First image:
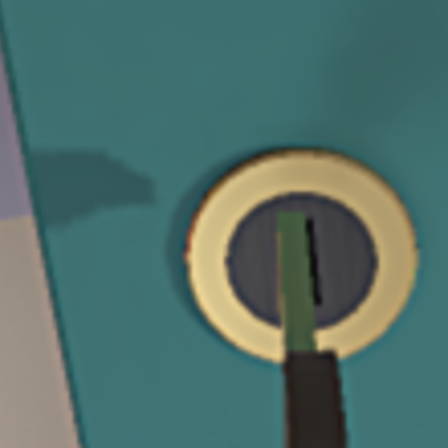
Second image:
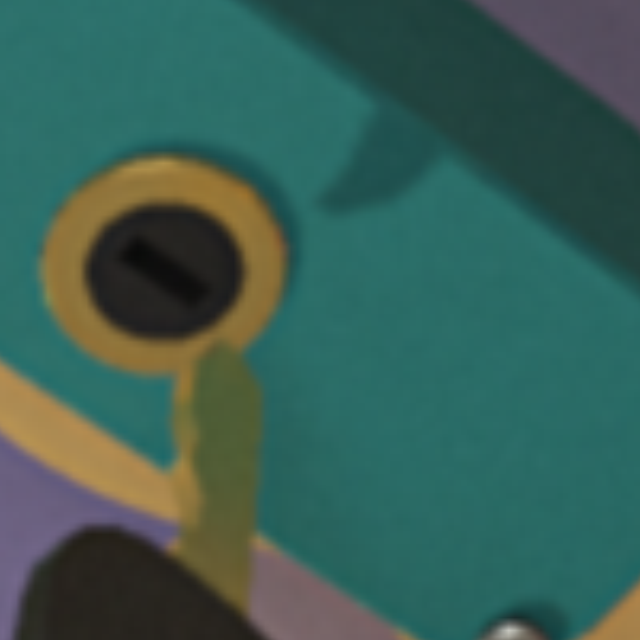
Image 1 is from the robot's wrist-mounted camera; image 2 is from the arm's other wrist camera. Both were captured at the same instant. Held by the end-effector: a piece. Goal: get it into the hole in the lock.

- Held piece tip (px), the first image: [290, 238]
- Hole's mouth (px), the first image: [301, 263]
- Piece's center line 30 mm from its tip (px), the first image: [305, 435]
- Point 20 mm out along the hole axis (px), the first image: [299, 366]
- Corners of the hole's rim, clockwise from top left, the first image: [280, 221], [312, 218], [321, 304], [290, 307]
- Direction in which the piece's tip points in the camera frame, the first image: [-0.04, -0.60, 0.80]
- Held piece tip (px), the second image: [221, 352]
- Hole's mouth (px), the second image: [164, 272]
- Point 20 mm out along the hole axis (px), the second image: [167, 402]
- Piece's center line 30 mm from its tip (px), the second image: [201, 570]
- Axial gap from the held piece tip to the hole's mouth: 7.5 mm
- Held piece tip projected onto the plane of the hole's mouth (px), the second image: [219, 306]
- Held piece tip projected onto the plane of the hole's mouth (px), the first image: [291, 204]
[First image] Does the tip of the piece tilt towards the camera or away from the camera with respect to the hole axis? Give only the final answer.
Towards
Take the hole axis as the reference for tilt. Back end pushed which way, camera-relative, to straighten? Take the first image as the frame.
Toward the camera.
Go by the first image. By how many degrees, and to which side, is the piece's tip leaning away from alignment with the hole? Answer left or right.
3 degrees, left
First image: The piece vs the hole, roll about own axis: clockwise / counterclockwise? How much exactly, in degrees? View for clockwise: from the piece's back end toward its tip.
Clockwise, 5°
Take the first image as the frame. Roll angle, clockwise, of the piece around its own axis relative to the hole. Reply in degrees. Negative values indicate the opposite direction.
5
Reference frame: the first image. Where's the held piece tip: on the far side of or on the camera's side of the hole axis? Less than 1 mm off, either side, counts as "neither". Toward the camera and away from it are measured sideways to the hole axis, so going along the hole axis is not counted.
Camera's side
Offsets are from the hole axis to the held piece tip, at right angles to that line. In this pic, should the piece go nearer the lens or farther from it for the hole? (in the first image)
Farther
